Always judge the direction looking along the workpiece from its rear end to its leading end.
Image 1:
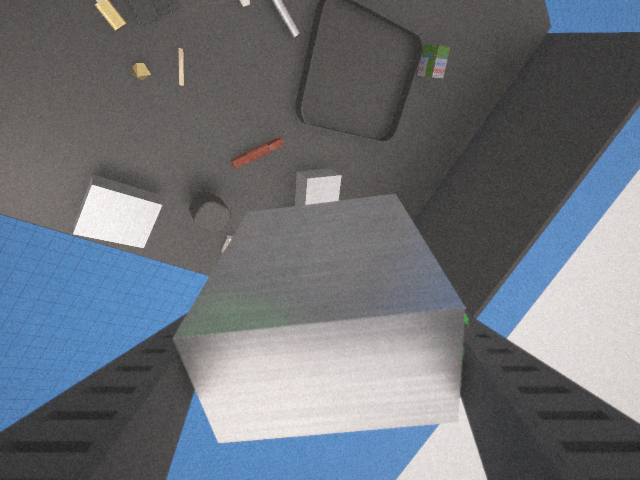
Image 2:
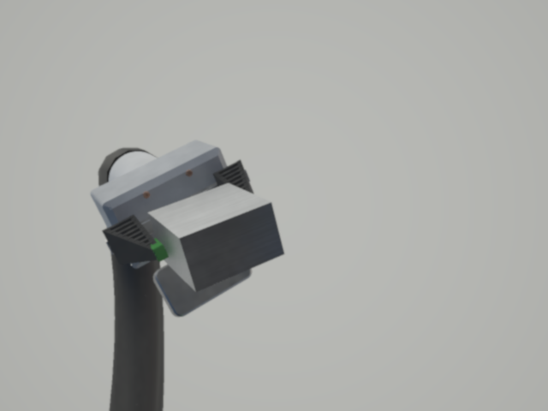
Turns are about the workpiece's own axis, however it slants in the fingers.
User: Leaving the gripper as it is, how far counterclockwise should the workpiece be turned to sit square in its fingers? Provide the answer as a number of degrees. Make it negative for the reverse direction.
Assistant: -7.5
